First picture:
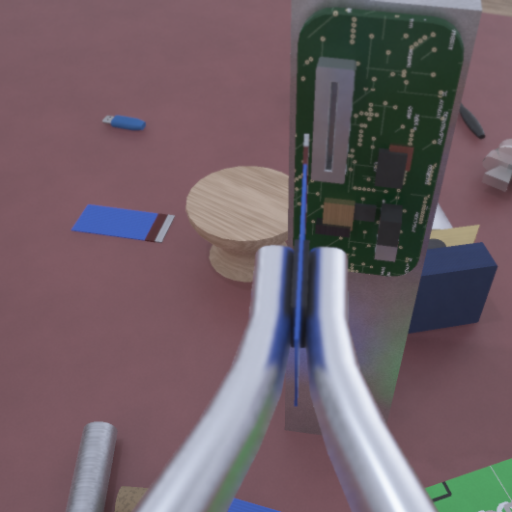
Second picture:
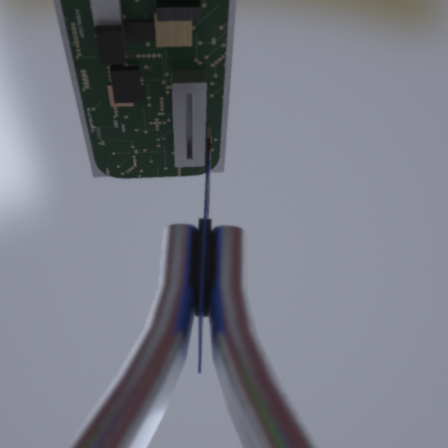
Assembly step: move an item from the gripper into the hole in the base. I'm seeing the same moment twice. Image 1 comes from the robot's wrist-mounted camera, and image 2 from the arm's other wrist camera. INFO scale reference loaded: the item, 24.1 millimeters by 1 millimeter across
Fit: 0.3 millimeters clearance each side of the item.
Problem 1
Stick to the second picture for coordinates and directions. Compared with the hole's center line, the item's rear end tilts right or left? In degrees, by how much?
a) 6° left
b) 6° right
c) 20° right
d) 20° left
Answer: a
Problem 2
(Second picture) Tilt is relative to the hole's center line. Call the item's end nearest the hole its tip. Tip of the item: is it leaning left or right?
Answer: Right.
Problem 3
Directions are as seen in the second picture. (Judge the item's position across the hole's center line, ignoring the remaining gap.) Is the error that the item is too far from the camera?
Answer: No
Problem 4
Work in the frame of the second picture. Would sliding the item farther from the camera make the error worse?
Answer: No
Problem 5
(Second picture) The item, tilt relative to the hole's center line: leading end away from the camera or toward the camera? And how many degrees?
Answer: Away, 7°
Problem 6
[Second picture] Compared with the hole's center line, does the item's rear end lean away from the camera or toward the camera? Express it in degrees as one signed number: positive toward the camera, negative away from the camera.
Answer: 7
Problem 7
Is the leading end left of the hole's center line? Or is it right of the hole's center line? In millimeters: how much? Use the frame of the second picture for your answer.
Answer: Right, 4.2 mm
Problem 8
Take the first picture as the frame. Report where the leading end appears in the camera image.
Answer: (305, 175)
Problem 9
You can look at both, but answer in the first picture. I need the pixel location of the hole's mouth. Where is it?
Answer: (331, 129)
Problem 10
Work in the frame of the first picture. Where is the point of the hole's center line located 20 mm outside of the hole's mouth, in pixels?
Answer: (321, 176)
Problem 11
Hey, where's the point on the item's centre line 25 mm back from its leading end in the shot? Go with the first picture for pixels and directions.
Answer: (301, 256)
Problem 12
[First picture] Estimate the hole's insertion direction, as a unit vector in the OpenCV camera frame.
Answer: [0.13, -0.70, 0.70]
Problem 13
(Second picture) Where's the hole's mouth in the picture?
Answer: (189, 128)
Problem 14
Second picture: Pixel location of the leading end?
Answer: (208, 164)
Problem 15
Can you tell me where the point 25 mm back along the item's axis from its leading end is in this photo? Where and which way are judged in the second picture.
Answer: (205, 237)
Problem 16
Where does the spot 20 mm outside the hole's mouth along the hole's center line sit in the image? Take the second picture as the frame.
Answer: (193, 184)
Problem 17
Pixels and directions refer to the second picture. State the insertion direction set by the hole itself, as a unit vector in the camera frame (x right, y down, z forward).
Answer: [-0.08, -0.85, 0.52]
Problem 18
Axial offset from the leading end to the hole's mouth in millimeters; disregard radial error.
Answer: 16.0 mm
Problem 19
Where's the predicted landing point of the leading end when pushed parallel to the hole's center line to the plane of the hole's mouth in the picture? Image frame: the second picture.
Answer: (204, 119)
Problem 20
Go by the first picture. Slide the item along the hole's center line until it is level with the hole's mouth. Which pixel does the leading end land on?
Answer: (314, 138)
